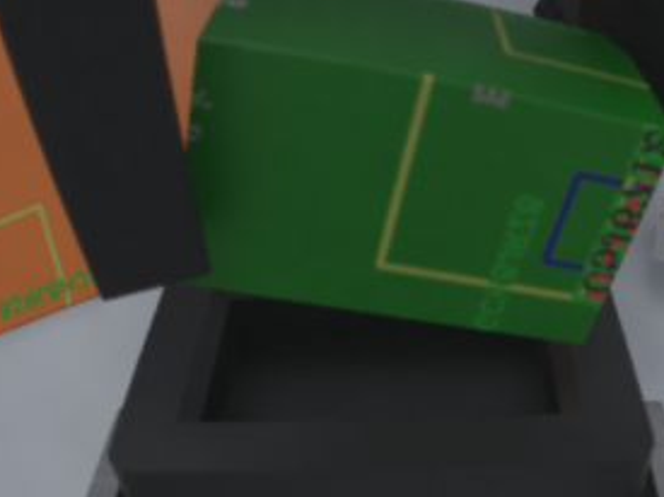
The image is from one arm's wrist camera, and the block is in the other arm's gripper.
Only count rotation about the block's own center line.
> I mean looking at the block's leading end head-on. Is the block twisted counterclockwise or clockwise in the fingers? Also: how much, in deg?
counterclockwise, 18°
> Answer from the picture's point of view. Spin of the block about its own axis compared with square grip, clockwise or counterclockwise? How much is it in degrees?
clockwise, 18°
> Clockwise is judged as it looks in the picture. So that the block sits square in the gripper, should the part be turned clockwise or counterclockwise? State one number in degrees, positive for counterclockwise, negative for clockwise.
18
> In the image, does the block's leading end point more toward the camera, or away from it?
away
